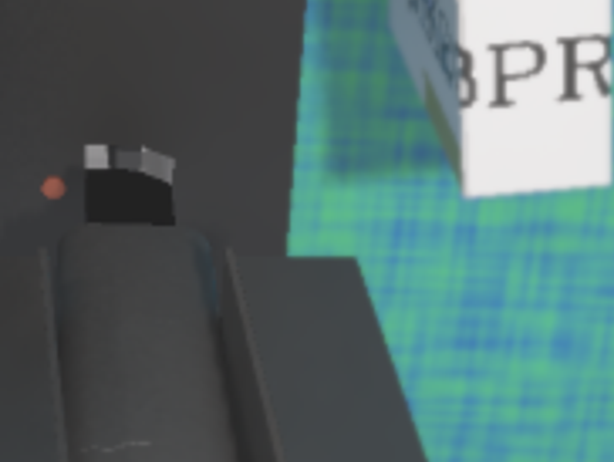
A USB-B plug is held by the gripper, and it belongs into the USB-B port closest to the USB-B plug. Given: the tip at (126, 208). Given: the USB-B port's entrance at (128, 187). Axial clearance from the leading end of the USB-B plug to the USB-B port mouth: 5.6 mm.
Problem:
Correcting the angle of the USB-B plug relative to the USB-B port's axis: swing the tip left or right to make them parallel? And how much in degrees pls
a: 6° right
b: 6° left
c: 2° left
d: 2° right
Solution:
c
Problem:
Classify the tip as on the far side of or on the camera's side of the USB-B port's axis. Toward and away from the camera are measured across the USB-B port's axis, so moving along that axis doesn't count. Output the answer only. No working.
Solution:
Camera's side
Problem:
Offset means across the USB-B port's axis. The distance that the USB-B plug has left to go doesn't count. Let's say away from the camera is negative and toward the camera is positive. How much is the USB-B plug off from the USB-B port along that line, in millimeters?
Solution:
+1.4 mm
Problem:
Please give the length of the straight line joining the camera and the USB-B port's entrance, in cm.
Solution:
17.8 cm
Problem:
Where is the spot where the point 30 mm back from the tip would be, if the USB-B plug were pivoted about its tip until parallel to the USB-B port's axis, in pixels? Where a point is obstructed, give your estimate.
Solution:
(157, 440)
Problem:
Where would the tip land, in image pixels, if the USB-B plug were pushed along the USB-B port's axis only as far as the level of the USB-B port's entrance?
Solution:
(122, 173)
